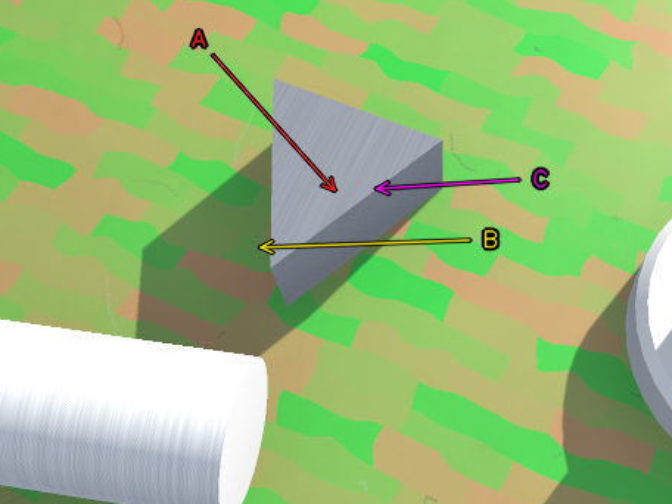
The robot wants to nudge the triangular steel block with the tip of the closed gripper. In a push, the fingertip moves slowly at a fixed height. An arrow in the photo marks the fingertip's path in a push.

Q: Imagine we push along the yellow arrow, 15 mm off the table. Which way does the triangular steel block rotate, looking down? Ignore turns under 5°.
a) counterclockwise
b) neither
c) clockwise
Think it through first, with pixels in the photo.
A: The push goes from [469, 240] to [260, 247].
In the photo, it goes mostly left.
The center of mass is at [335, 183].
The push's line passes below the center of mass.
Pushing left, below the center of mass, turns it clockwise.
Answer: c
